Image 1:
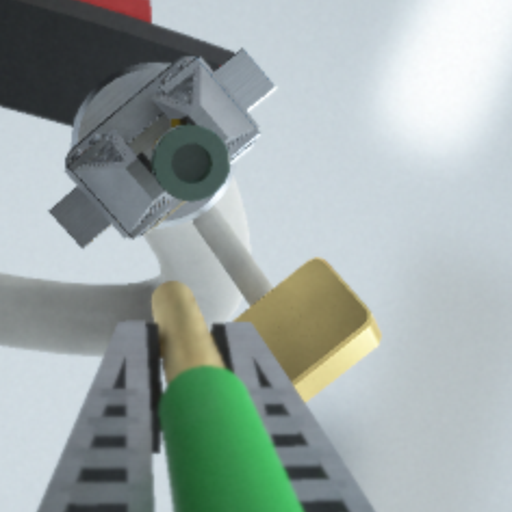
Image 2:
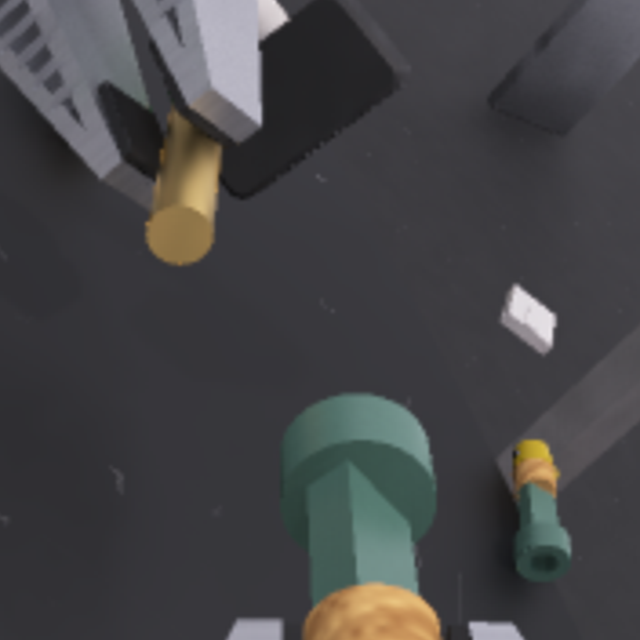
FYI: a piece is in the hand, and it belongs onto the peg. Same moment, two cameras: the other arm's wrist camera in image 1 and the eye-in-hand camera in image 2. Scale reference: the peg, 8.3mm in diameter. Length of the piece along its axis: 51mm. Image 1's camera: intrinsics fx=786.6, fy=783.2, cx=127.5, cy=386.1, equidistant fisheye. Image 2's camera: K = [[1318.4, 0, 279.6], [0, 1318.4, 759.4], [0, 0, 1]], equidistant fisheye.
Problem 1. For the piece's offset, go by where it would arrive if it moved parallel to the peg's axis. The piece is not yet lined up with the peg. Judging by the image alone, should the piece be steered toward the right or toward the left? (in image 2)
Toward the left

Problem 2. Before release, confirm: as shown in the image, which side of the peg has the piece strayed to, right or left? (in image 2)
Right

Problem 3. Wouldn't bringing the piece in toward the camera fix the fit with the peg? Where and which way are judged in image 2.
Yes
